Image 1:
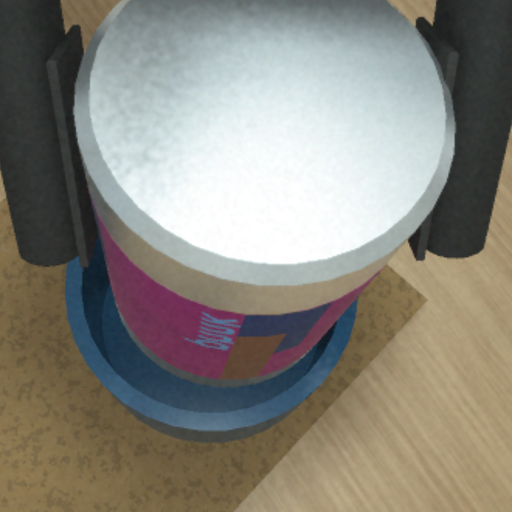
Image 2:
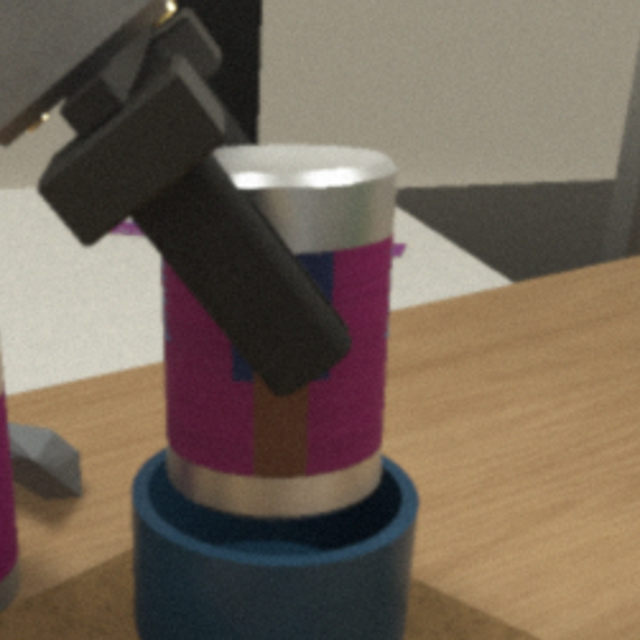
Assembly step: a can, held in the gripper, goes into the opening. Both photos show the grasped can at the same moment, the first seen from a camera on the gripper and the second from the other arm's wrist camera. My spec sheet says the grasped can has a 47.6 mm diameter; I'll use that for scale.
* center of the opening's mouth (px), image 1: (212, 281)
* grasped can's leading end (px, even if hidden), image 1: (224, 279)
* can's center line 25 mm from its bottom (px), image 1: (235, 235)
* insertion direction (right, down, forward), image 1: [-0.03, 0.31, 0.95]
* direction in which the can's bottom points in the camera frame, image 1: [-0.08, 0.33, 0.94]
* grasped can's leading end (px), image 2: (273, 476)
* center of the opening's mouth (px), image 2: (273, 487)
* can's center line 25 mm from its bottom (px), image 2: (274, 370)
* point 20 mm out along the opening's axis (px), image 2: (277, 405)
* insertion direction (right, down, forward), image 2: [0.00, 0.90, 0.44]
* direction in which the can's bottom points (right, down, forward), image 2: [0.02, 0.92, 0.38]
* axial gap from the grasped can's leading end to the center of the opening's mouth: 1.5 mm
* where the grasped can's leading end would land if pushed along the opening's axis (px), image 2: (273, 482)
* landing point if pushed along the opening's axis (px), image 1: (224, 281)
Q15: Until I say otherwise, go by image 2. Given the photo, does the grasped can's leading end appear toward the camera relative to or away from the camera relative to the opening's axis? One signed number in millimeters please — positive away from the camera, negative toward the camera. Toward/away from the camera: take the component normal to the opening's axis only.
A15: 2.5
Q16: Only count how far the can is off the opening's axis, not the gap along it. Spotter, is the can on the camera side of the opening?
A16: No
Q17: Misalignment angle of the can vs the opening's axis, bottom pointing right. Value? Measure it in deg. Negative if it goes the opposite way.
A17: 2
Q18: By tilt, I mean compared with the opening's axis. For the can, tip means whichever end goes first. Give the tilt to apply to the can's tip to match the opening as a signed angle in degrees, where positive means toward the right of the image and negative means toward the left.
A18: -2°
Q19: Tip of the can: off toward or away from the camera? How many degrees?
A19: Toward, 3°
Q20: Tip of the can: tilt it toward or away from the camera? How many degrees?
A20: Away, 3°
